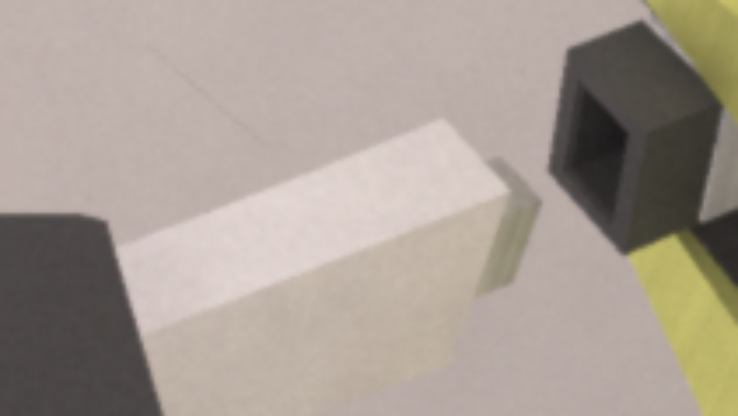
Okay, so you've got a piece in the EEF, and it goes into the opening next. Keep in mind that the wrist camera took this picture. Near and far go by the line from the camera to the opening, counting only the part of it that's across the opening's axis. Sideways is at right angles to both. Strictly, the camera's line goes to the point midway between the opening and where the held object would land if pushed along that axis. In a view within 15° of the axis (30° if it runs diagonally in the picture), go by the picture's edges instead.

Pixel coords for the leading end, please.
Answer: [508, 218]

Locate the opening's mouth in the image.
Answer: [595, 152]

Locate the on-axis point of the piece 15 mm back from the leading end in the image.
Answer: [329, 288]

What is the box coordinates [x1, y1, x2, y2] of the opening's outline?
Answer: [566, 87, 624, 218]

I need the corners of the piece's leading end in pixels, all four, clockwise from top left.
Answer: [502, 155], [544, 200], [514, 282], [474, 237]

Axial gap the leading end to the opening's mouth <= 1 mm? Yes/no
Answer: No

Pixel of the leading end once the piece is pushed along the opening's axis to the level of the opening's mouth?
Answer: [608, 177]

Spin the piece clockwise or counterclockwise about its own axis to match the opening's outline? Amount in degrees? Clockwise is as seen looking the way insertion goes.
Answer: 3 deg counterclockwise

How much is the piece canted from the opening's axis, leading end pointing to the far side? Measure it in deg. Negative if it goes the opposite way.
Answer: 10

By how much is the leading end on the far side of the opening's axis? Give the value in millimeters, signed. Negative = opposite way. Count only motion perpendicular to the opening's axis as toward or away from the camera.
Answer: 0

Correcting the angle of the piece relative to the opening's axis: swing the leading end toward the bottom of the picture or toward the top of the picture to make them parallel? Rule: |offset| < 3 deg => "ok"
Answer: ok

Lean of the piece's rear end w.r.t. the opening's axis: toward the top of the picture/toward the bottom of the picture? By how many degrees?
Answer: 1 deg up

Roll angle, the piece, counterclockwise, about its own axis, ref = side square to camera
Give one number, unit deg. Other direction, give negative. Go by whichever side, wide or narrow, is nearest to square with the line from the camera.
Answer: 32

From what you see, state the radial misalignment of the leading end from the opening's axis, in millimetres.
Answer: 2
